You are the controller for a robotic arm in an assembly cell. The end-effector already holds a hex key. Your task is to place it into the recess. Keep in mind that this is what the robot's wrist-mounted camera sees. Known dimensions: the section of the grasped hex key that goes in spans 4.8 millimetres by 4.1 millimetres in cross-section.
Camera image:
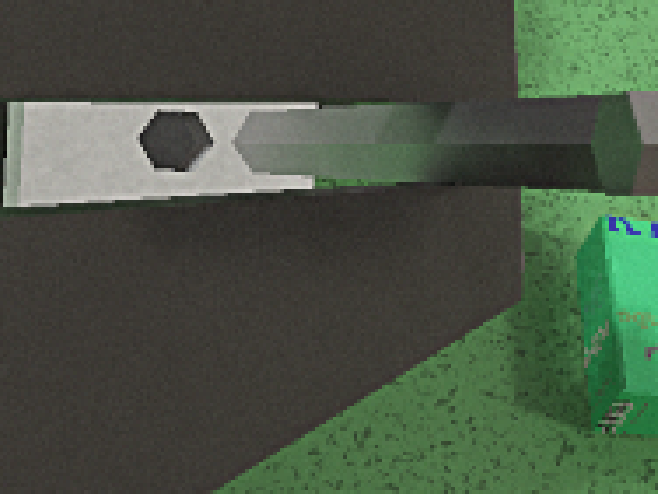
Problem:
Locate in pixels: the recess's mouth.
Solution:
(176, 140)
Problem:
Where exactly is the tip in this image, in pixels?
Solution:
(269, 141)
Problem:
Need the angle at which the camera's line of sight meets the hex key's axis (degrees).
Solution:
14
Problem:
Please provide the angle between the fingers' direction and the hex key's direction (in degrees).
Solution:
55
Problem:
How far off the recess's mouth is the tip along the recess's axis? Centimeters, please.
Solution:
Can't tell exactly when looking along the axis: roughly 1.10 to 2.60 cm. A look from the side would settle it.
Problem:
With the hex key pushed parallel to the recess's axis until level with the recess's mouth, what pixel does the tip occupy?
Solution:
(217, 141)
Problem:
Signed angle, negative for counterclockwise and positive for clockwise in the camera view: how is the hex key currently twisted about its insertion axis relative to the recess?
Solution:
-5°
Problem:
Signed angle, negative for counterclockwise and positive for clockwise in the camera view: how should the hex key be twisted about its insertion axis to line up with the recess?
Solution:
5°
